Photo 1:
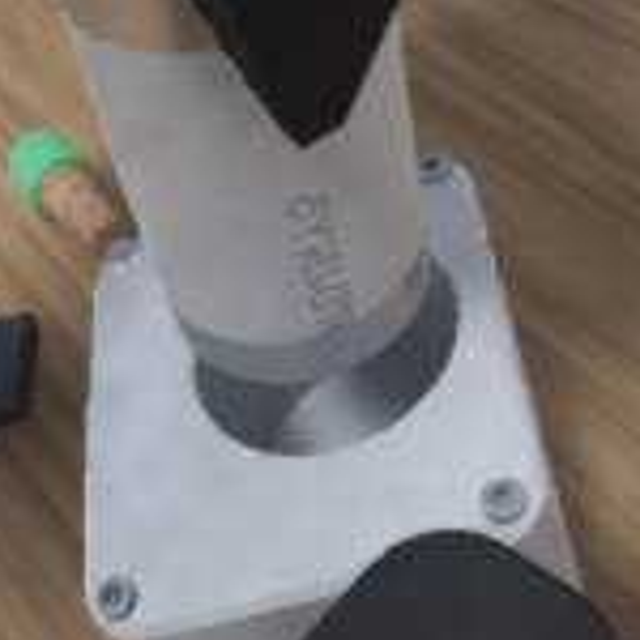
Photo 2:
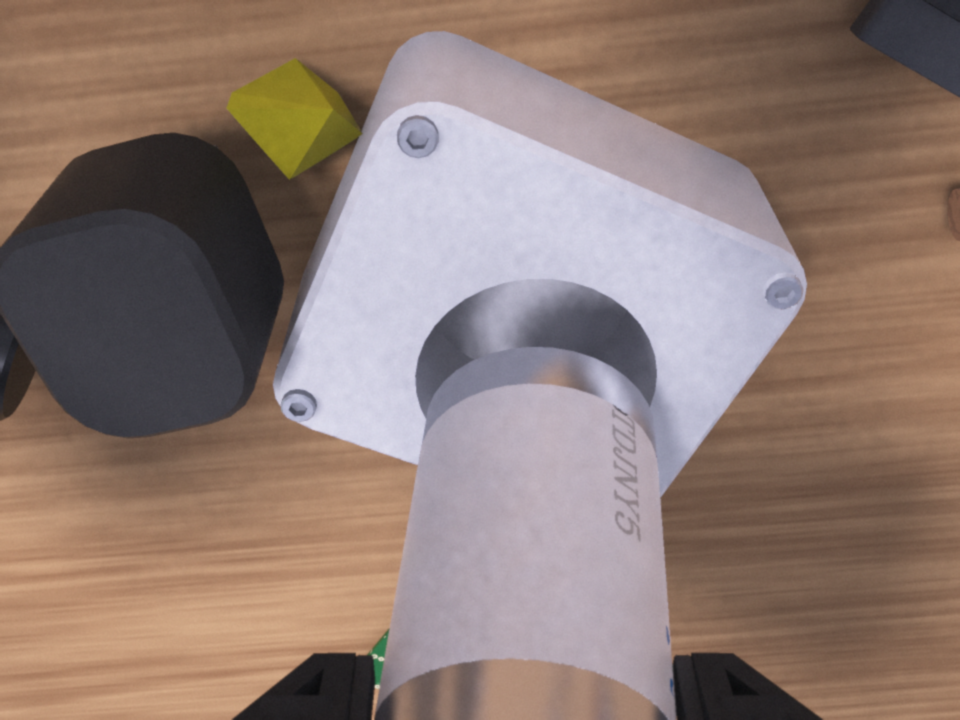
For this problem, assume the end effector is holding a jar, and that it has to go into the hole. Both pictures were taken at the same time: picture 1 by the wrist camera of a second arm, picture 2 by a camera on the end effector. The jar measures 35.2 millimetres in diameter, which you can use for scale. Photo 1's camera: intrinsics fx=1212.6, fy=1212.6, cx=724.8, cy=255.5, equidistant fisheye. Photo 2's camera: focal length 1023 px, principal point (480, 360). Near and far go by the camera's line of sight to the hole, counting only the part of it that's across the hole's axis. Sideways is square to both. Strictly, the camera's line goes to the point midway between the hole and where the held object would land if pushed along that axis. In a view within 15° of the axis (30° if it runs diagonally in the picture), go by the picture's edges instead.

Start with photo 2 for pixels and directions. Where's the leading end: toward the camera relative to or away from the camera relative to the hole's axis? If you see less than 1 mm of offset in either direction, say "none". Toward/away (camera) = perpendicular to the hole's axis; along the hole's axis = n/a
none
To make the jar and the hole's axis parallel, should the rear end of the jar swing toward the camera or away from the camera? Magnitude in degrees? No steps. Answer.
Toward, 5 deg
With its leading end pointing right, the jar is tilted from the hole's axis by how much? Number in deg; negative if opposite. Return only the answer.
5
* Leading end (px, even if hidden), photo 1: (301, 284)
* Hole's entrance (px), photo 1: (322, 335)
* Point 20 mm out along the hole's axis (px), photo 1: (277, 238)
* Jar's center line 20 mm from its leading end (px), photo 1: (272, 176)
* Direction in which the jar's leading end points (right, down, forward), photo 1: [-0.08, 0.67, 0.74]
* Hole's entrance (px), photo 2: (535, 383)
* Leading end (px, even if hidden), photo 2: (539, 425)
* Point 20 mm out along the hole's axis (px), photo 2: (541, 462)
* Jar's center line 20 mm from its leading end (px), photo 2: (534, 524)
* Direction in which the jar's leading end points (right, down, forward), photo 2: [0.08, -0.65, 0.76]
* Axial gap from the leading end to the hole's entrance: 10.6 mm
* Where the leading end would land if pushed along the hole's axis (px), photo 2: (536, 385)
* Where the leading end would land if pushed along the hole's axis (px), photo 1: (325, 333)
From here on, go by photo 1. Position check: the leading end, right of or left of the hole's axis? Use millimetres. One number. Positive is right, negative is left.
0.4
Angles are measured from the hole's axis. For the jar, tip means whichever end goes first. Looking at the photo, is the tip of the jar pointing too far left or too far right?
It's pointing too far left.
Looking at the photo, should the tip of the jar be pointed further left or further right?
It should be pointed further right.
